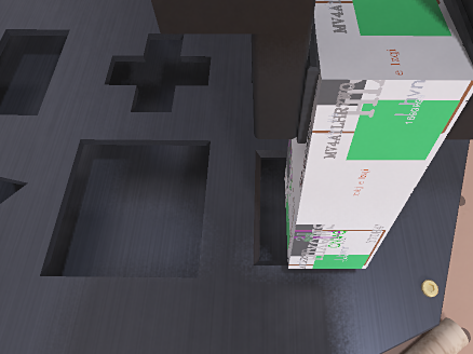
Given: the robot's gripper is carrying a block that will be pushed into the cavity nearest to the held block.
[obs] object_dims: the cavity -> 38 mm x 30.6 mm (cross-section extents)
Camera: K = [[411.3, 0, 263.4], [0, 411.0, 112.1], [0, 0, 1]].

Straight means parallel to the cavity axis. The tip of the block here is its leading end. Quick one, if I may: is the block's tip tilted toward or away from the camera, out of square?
Toward

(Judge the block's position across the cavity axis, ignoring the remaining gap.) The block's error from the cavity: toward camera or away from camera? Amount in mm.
Toward camera, 8 mm.

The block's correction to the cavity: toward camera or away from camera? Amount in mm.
Away from camera, 8 mm.

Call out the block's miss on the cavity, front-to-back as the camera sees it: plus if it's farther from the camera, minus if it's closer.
-8 mm

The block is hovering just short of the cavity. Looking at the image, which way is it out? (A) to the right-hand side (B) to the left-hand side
A
